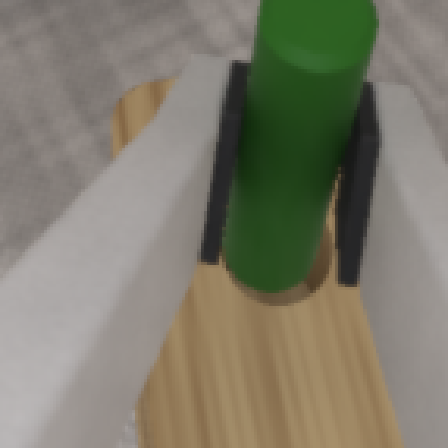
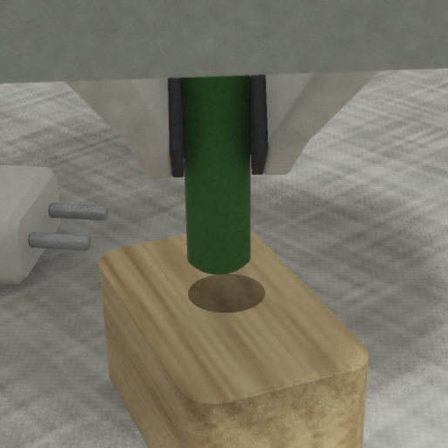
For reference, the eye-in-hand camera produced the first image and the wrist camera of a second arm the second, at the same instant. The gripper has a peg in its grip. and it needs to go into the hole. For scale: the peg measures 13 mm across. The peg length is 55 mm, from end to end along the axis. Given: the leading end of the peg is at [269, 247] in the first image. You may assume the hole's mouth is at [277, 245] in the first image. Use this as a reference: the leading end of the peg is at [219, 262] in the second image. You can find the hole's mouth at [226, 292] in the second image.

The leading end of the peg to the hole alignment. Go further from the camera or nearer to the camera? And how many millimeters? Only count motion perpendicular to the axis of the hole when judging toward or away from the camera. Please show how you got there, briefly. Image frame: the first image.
The first image: tip at [269, 247], hole at [277, 245]
The second image: tip at [219, 262], hole at [226, 292]
Let g be the gap along the axis, d the offset away from the first image's camera, and s the offset to the right in the first image
s ≈ -1.1 mm
In the first image it looks -0.4 mm out along the axis: 0.42 g + 0.91 d + 0.01 s = -0.4
In the second image it looks 6.3 mm out along the axis: 0.86 g + 0.5 d - 0.04 s = 6.3
Solving: g = 10.3 mm, d = -5.2 mm
Answer: 5.2 mm further
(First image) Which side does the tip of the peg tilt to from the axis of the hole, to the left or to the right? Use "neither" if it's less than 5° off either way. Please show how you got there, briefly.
Tip at [269, 247]
50 mm back along its center line: [313, 39]
If it were straight, that would be at [313, 39]
The difference has a component of 0.0 px to the left
At about 9.13 px/mm, that's 0.0 / 9.13 = 0.0 mm
Its top leans asin(0.0 / 50) = 0° that way
Answer: neither
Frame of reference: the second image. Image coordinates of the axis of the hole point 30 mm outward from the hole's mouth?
[224, 163]
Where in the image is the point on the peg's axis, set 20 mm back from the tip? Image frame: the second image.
[217, 172]
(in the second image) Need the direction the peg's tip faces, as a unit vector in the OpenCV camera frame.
[0.04, 0.85, 0.52]
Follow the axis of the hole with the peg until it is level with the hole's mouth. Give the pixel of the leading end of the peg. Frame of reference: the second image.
[219, 305]
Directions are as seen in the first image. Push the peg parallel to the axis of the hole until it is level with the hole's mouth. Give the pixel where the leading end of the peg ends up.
[262, 280]
